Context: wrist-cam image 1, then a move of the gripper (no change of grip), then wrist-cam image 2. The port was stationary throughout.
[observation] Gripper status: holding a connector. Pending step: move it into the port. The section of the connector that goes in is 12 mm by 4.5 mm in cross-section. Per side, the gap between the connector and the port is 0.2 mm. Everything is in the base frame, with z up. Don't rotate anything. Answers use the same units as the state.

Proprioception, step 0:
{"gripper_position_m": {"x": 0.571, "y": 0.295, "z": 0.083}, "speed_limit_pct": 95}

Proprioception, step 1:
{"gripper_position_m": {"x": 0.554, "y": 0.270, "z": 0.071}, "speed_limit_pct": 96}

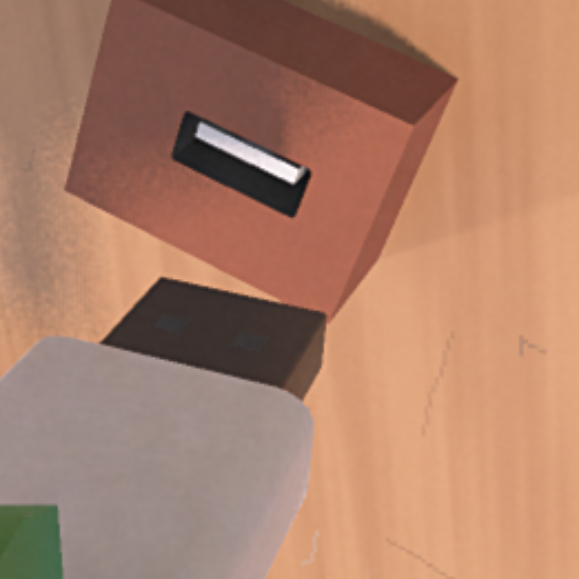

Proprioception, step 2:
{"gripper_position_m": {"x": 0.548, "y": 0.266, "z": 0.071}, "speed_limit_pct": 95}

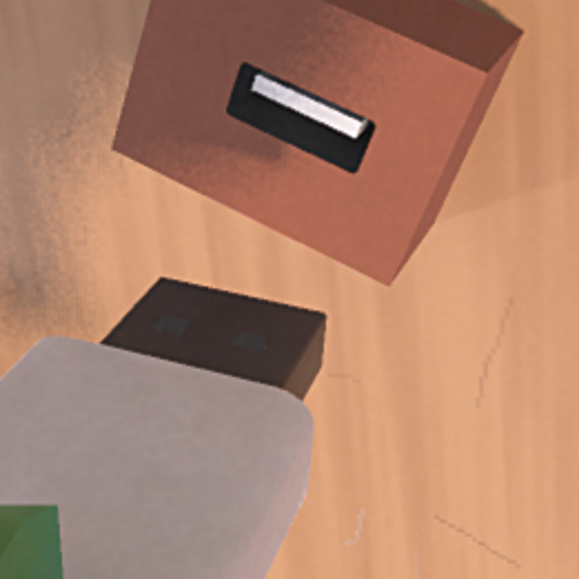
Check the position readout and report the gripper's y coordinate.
0.266
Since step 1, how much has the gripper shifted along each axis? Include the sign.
{"x": -0.006, "y": -0.004, "z": 0.000}
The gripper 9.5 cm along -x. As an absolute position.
{"x": 0.453, "y": 0.266, "z": 0.071}
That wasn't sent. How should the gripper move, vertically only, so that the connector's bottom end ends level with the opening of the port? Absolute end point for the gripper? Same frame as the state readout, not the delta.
{"x": 0.548, "y": 0.266, "z": 0.049}
